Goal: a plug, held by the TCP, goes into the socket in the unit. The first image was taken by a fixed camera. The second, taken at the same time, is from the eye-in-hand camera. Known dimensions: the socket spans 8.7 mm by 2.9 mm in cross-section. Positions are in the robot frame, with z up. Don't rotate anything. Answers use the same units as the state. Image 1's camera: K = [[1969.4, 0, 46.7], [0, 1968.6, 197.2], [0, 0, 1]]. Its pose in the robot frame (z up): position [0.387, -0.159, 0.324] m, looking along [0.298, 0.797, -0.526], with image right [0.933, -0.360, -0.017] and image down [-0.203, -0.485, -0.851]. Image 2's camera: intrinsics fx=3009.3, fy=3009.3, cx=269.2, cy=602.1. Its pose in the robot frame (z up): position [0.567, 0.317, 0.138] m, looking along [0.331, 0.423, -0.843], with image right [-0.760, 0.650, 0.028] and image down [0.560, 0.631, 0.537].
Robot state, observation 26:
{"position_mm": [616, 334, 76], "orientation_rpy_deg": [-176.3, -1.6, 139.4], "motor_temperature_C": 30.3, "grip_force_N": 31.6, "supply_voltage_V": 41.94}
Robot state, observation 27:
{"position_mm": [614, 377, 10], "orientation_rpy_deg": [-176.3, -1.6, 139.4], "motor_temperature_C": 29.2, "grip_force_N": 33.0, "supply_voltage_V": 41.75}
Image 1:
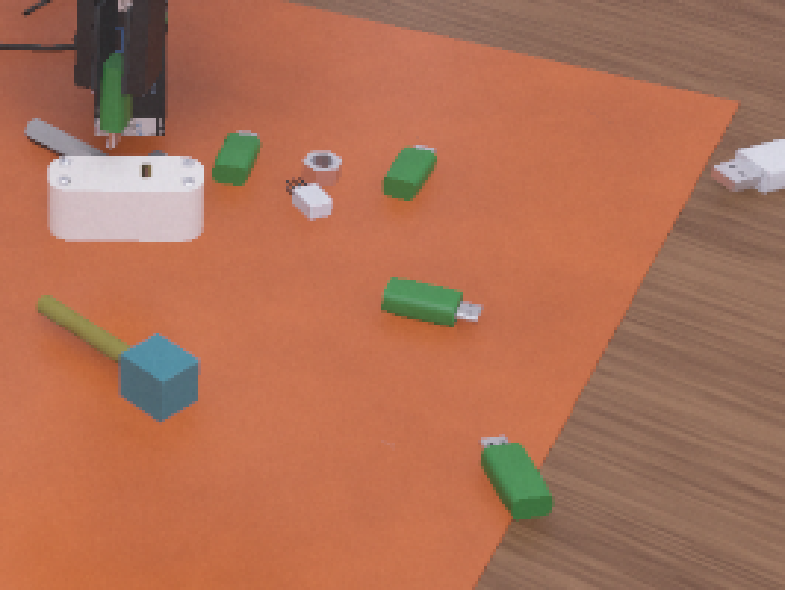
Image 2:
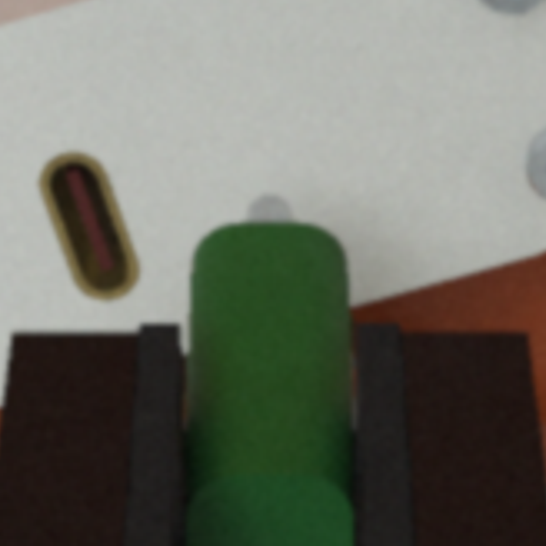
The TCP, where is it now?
[614, 377, 10]
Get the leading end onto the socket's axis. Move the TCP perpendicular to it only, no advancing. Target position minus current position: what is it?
[10, -4, 0]
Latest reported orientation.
[-176.3, -1.6, 139.4]
